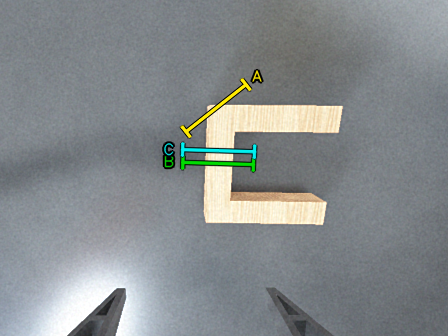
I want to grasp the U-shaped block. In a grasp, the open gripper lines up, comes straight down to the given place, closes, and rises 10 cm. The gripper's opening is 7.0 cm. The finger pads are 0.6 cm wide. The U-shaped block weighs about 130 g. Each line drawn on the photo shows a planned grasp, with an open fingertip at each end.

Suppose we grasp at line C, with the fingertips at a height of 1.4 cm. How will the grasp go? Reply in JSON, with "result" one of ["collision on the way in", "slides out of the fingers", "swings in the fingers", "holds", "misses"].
{"result": "holds"}
